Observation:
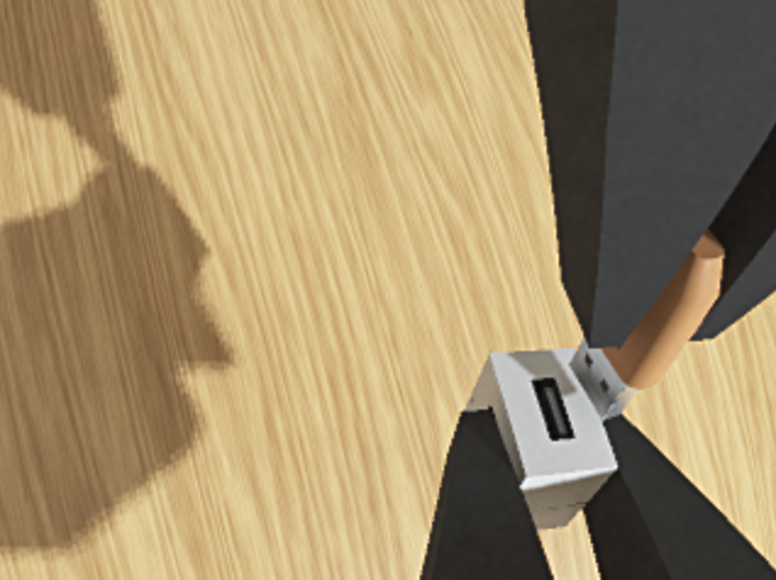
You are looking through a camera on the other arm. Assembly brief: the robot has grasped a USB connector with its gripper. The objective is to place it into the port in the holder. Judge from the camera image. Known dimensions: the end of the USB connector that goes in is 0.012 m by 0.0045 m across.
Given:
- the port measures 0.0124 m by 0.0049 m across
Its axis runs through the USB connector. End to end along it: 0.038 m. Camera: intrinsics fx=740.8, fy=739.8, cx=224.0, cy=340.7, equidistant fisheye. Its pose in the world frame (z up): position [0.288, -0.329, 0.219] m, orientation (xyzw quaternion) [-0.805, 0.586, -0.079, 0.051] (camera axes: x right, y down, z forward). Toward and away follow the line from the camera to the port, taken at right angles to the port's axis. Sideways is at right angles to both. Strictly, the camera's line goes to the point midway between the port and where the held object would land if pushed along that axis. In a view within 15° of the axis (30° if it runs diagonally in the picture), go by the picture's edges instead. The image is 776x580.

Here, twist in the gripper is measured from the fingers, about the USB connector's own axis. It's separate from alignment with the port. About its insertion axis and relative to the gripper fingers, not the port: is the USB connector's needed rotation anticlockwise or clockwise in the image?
clockwise
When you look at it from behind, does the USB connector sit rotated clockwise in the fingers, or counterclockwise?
counterclockwise
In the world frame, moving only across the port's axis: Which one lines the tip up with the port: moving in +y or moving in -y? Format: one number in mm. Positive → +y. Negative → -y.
6.6
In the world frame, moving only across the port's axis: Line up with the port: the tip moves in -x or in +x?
-x
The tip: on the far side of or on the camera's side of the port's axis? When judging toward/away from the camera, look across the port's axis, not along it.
Far side
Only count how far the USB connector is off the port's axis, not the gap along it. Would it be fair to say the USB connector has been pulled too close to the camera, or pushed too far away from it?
pushed
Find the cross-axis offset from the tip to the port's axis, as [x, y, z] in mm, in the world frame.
[-3.7, 6.6, 0.2]
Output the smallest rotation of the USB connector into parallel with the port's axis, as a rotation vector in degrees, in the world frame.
[1, 1, -1]
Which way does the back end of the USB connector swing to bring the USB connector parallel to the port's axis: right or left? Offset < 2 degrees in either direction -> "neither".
neither
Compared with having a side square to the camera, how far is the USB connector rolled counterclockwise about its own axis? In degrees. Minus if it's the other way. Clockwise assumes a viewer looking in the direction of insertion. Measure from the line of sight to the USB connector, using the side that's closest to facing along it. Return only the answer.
-31
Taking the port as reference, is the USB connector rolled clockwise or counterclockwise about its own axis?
Counterclockwise
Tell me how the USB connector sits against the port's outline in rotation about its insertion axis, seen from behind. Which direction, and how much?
Counterclockwise, 12 degrees
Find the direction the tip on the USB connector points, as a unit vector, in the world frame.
[-0.41, -0.22, -0.88]
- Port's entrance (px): (553, 408)
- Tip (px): (594, 389)
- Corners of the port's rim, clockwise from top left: (530, 379), (555, 377), (576, 438), (550, 441)
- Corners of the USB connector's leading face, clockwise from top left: (567, 364), (587, 358), (621, 414), (601, 421)
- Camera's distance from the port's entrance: 12.8 cm
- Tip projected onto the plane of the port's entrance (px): (588, 398)
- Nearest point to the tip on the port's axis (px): (558, 398)
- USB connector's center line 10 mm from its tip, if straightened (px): (617, 353)
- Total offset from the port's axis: 7.6 mm
